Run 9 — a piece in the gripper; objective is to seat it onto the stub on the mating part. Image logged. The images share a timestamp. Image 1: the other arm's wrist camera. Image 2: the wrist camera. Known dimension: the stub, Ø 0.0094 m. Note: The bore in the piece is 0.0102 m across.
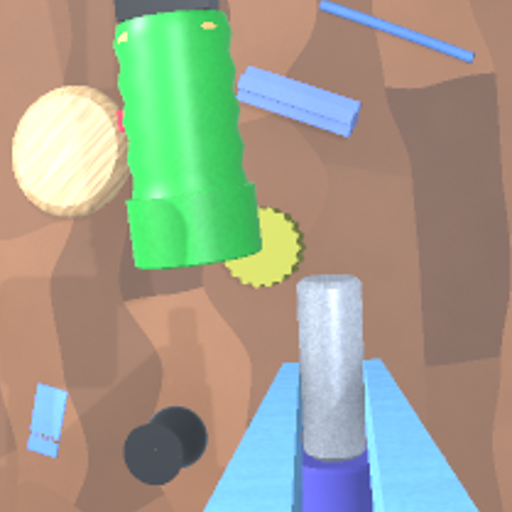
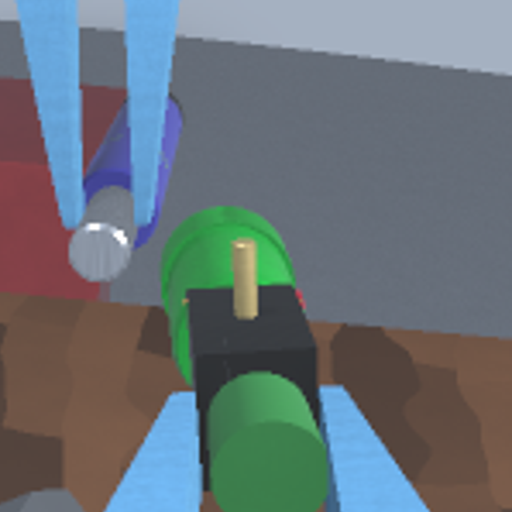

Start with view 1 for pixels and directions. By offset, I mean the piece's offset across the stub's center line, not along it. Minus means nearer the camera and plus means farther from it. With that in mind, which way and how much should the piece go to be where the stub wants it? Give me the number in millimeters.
-3 mm
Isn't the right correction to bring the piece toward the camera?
Yes
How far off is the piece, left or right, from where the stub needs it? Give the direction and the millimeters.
19 mm left
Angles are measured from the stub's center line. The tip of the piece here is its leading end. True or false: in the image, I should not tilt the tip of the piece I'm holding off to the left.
False
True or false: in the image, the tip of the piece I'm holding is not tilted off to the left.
True
